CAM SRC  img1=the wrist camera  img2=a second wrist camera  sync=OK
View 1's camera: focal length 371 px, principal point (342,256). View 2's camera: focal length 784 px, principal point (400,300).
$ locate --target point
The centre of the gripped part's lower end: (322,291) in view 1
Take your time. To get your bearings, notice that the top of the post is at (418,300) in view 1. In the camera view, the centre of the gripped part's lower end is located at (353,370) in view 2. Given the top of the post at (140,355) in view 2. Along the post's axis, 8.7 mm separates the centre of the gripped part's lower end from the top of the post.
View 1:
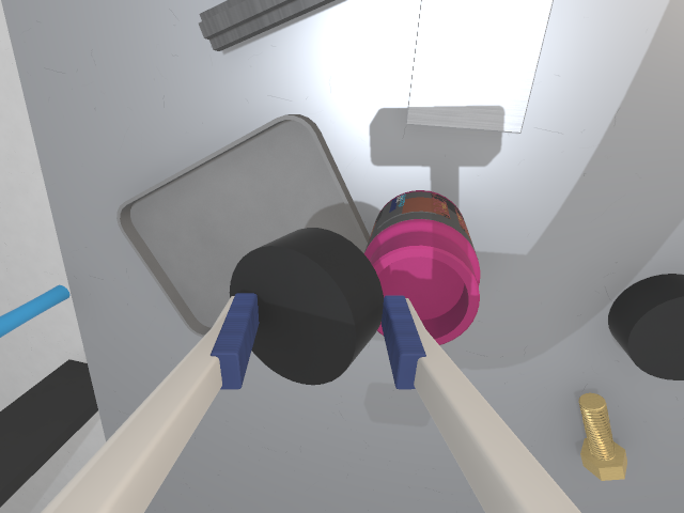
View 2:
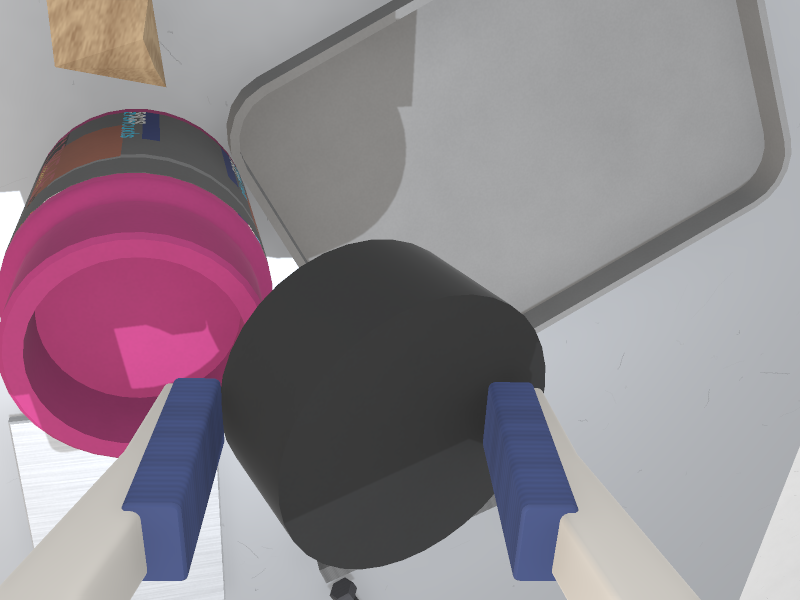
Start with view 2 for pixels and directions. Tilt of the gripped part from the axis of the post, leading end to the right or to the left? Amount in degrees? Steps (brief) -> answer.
Leading end at (353,370)
20 mm back along its center line: (406,421)
If it were straight, that would be at (377,426)
The difference has a component of 30.7 px to the right
At about 5.29 px/mm, that's 30.7 / 5.29 = 5.8 mm
Its rear end leans asin(5.8 / 20) = 17° that way, so its leading end points to the left
Answer: 17 degrees left

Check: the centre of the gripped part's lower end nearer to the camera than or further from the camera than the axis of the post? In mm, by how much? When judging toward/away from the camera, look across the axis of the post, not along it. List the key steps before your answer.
View 2: leading end at (353,370), post at (140,355)
View 1: leading end at (322,291), post at (418,300)
Let g be the gap along the axis, d the offset away from view 2's camera, and s the offset to the right in view 2
s ≈ 41.2 mm
In view 2 it looks 2.7 mm out along the axis: 0.5 g + 0.84 d - 0.21 s = 2.7
In view 1 it looks -2.7 mm out along the axis: 0.5 g - 0.87 d + 0.01 s = -2.7
Solving: g = 8.5 mm, d = 8.5 mm
Answer: 8.5 mm further

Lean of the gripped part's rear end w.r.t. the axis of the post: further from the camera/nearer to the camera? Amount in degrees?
4 degrees further
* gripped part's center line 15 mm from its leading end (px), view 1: (303,306)
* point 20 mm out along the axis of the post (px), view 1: (418,326)
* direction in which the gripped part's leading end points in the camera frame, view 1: [0.47, -0.32, 0.82]
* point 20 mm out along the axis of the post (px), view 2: (138,411)
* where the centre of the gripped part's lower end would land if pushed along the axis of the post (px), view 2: (344,349)
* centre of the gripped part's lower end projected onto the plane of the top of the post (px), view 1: (326,282)
